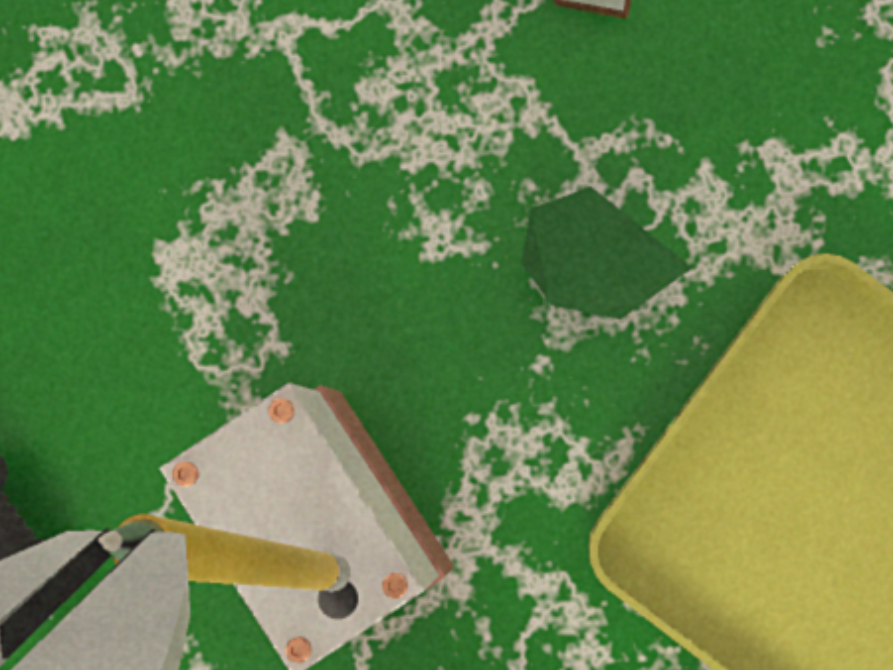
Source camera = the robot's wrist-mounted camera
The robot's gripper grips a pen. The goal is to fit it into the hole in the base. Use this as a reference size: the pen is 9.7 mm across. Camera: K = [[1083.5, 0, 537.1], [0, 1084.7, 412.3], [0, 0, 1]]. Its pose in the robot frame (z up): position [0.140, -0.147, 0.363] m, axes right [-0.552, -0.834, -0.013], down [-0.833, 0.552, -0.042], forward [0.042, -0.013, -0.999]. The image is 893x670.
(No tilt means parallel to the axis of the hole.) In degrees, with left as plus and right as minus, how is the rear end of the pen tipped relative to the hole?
+3°
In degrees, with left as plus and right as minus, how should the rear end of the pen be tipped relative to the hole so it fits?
-3°
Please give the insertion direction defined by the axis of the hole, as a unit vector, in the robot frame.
[0.00, 0.00, -1.00]
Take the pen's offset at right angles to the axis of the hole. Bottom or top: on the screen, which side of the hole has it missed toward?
top
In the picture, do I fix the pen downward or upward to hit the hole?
Fix it downward in the picture.
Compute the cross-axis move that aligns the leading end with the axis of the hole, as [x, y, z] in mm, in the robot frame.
[-6.4, 3.7, 0.0]
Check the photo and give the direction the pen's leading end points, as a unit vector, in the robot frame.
[-0.14, 0.04, -0.99]
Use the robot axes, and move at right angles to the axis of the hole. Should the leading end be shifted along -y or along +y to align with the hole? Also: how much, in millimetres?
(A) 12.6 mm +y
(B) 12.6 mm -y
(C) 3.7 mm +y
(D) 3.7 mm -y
C
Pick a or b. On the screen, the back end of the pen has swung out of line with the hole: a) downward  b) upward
b
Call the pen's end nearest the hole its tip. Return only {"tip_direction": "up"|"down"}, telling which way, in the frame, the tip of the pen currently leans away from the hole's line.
{"tip_direction": "down"}
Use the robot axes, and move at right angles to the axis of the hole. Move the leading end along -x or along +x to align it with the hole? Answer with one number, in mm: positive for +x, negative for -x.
-6.4
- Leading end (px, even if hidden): [333, 572]
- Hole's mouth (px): [338, 598]
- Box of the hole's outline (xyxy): [317, 578, 358, 619]
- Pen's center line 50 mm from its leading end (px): [277, 564]
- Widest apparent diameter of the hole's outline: 41 px
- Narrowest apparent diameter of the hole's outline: 40 px
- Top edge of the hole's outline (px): [338, 578]
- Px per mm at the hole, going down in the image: 3.7
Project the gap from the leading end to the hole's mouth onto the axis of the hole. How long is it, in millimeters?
Unclear when looking along the axis: about 0 to 19 mm. A side view would settle it.
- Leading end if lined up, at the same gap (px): [334, 601]
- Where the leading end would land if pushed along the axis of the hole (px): [336, 571]
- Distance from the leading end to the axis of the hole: 7.4 mm
